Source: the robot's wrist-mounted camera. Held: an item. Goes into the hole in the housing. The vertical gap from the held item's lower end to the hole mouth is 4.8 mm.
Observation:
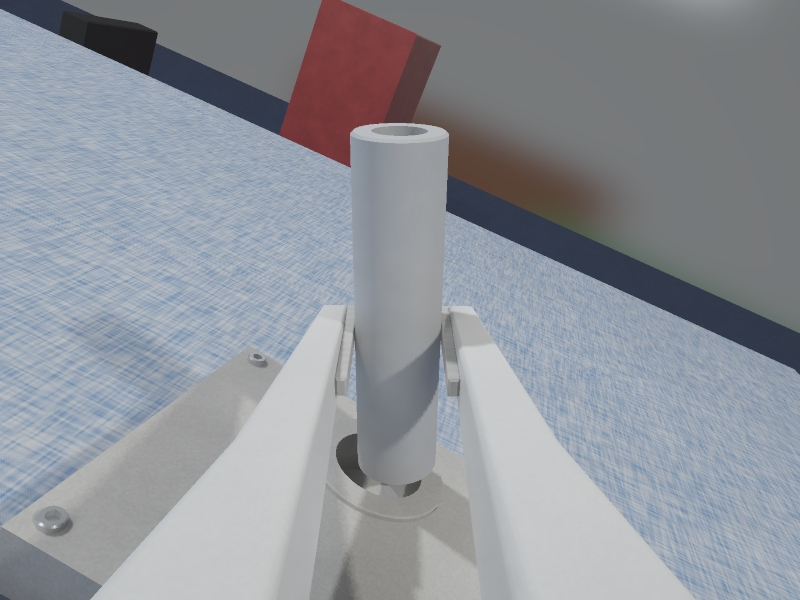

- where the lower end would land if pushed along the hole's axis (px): x=389, y=472

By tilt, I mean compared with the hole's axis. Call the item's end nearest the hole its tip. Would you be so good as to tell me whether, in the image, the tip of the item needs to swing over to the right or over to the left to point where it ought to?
It needs to swing 20° over to the left.

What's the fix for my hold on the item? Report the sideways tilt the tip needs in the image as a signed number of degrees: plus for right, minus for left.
-20°
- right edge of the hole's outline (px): x=420, y=484
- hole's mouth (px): x=379, y=463
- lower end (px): x=396, y=458
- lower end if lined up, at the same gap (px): x=386, y=449

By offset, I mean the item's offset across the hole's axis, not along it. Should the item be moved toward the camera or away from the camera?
away from the camera

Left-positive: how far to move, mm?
3 mm

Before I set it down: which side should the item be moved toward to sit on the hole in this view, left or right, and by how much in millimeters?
Left, 3 millimeters

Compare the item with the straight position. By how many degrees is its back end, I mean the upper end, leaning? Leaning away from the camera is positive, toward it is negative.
-7°

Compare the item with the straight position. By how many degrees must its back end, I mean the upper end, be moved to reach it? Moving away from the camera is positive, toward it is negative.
+7°
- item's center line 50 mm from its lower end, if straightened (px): x=478, y=290
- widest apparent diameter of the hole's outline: 92 px
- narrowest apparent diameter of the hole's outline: 55 px
